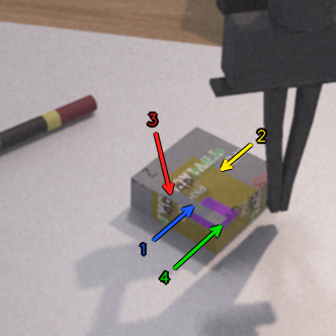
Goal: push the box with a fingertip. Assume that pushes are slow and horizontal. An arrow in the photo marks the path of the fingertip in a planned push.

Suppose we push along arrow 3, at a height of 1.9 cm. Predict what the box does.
It slides, and turns counterclockwise by about 30° (seen from above).
